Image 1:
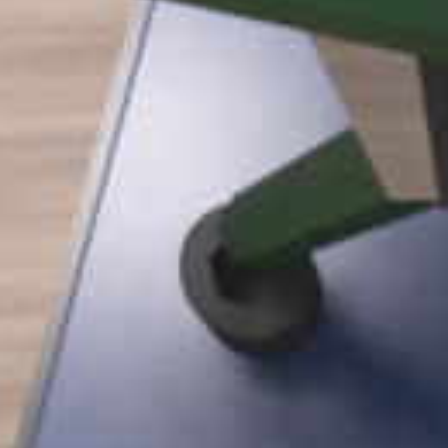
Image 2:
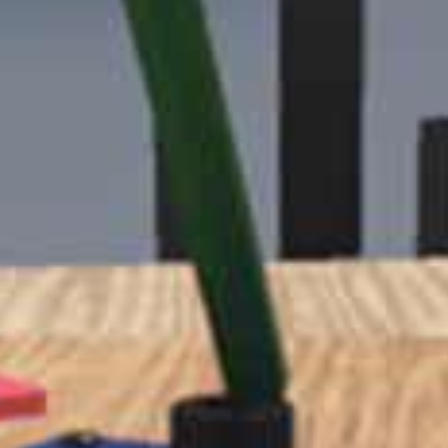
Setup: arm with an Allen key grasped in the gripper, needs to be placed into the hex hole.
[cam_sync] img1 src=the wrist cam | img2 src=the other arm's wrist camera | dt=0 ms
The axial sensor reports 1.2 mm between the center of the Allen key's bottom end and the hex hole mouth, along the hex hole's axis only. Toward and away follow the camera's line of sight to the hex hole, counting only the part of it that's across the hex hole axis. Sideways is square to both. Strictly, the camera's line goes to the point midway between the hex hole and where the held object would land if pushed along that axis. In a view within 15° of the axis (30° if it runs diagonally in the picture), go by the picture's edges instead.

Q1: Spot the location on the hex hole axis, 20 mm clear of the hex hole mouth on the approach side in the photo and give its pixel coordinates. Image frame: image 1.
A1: (201, 192)
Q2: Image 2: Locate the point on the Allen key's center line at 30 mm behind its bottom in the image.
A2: (183, 87)
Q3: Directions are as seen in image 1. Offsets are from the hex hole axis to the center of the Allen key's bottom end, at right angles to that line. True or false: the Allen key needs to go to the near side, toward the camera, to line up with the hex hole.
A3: True
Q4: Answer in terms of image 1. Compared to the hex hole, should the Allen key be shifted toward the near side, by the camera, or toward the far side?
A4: Toward the near side, 2.1 mm.
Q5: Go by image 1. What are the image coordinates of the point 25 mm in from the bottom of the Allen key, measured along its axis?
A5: (349, 186)
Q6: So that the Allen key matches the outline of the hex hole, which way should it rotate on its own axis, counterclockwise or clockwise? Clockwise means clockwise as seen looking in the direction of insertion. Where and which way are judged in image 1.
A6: clockwise
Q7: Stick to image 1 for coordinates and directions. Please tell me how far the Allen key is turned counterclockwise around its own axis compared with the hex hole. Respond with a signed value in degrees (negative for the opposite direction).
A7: 18
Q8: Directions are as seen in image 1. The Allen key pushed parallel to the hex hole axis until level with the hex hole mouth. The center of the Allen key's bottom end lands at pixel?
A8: (252, 237)
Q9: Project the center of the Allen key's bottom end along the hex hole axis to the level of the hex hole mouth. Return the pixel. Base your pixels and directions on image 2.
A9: (259, 405)
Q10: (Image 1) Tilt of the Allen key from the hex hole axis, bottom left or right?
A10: left
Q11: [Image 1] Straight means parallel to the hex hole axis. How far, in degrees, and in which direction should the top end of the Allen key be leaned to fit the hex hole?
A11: 17° to the left
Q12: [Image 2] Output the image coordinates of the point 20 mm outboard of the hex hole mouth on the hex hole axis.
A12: (229, 177)
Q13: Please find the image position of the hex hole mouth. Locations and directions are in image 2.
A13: (231, 403)
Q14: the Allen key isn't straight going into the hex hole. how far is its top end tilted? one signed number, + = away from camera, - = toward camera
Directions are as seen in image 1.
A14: -19°
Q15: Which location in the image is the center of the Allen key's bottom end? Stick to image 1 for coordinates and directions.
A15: (250, 233)
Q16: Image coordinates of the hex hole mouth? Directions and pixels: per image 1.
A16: (246, 270)
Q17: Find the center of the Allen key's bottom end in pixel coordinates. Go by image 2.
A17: (259, 392)
